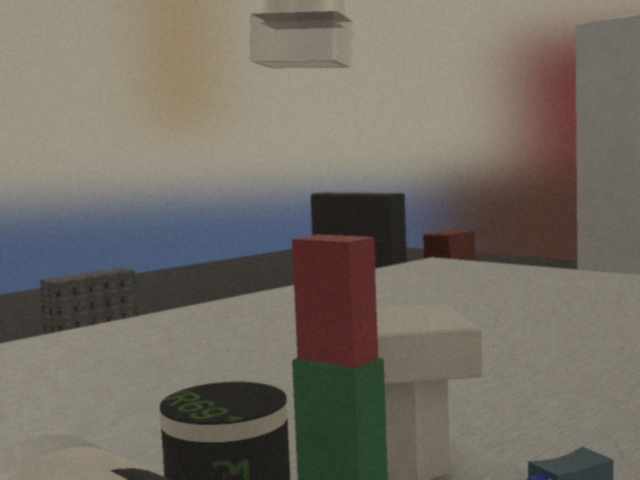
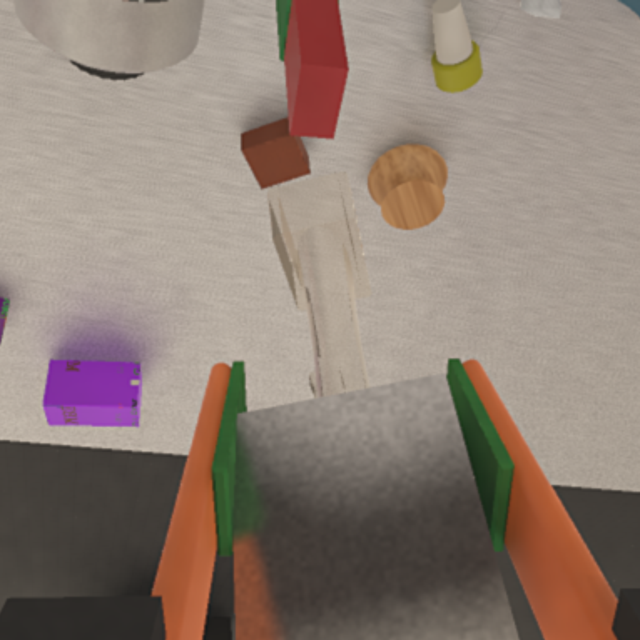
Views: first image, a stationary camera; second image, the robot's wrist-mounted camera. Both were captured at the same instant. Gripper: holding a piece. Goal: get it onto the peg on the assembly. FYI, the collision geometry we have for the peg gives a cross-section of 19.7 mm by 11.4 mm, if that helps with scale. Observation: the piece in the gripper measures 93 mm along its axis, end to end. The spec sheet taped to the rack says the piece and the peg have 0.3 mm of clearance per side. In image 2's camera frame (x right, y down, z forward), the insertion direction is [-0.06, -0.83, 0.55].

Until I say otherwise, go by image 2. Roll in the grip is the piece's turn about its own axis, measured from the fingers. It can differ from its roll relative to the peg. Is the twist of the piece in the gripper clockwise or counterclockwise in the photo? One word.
counterclockwise
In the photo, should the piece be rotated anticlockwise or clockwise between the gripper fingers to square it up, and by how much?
It should be rotated 11.6° clockwise between the fingers.
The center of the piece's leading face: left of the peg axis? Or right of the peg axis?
Left
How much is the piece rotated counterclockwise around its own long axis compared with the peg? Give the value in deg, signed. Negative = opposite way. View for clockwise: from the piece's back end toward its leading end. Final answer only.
20.7
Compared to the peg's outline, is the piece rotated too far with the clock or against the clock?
against
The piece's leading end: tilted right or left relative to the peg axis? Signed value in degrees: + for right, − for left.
-2.4
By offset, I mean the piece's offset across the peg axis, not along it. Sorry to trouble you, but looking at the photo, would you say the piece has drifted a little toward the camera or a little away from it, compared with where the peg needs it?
toward
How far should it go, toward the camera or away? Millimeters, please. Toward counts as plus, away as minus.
-5.8 mm
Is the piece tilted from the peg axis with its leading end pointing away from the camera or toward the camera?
Toward
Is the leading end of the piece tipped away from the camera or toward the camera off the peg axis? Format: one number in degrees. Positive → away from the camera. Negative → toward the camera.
-3.3
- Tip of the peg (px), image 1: [332, 238]
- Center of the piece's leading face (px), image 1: [301, 64]
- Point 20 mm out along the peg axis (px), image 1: [329, 165]
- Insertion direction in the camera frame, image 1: [0.04, 0.99, 0.10]
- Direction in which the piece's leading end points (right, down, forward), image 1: [-0.03, 1.00, 0.09]
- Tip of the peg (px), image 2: [318, 103]
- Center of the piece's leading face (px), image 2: [317, 221]
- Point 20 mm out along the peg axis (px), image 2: [324, 156]
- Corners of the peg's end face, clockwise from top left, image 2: [301, 63], [349, 69], [333, 139], [289, 135]
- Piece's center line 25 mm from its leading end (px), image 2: [333, 320]
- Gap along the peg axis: 47.1 mm
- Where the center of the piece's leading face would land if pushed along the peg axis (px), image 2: [303, 83]
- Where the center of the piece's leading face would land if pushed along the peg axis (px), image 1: [308, 239]
